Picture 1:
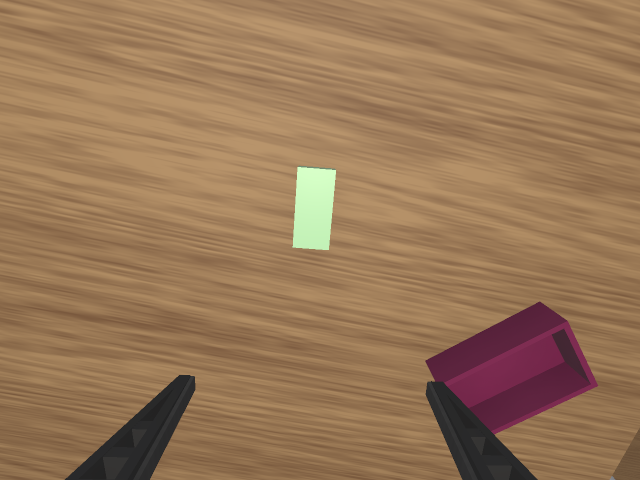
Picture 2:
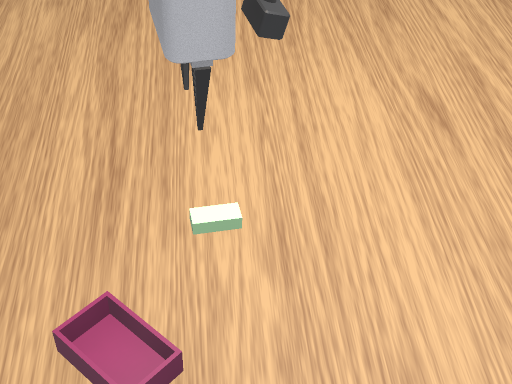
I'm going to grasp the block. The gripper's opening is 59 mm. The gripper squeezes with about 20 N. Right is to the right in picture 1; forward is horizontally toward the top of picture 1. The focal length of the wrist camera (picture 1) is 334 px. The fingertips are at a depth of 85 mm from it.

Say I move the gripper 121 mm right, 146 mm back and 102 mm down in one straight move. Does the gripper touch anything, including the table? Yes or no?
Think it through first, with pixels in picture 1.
Path of the gripper's tip: (311, 385) to (497, 463)
Height above the table: 150 mm to 48 mm
Nothing is in the way.
Answer: No
